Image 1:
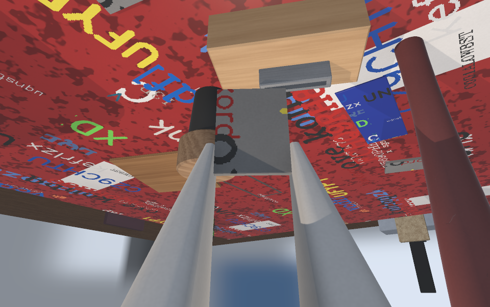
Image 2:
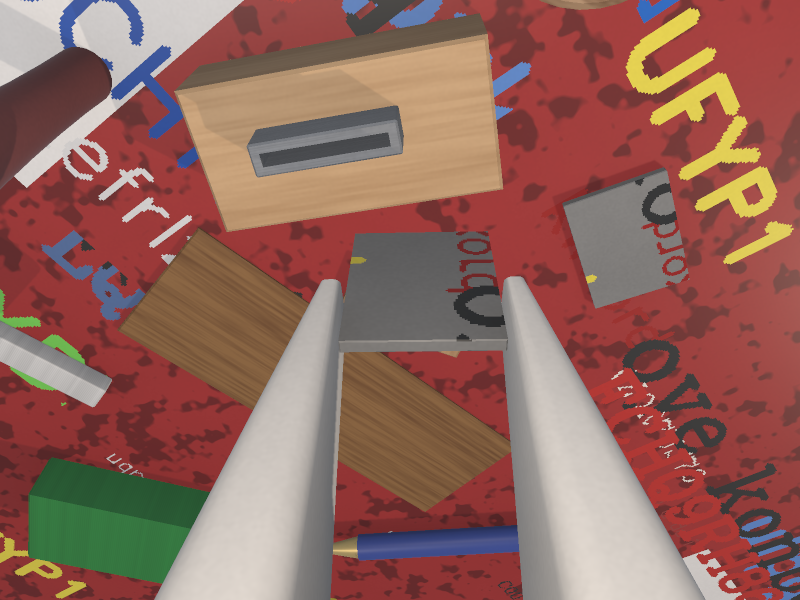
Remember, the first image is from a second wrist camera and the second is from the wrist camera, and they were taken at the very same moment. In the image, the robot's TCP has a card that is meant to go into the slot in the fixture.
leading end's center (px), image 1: [251, 90]
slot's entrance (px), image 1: [295, 86]
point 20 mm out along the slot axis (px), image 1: [299, 129]
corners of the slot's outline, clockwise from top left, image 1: [264, 87], [326, 80], [326, 85], [265, 91]
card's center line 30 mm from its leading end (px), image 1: [252, 168]
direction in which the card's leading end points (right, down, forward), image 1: [0.00, -0.90, 0.43]
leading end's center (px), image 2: [421, 236]
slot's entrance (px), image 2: [324, 150]
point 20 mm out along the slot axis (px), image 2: [310, 197]
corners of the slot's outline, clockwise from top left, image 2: [258, 154], [388, 132], [390, 146], [263, 167]
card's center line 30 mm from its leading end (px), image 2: [422, 337]
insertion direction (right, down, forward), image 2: [0.02, -0.57, 0.82]
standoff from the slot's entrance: 11.0 mm
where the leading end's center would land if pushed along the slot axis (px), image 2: [421, 209]
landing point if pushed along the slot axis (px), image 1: [251, 66]
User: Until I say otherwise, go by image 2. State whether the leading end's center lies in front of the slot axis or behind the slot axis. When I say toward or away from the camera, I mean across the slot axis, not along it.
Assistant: behind
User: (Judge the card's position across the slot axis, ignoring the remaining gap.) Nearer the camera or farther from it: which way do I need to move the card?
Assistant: Nearer the camera.
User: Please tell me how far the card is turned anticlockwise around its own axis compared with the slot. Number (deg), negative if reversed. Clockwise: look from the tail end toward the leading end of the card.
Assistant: -8.5
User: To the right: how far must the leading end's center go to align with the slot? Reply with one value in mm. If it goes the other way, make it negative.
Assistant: -19.6
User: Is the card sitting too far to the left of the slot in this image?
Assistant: No
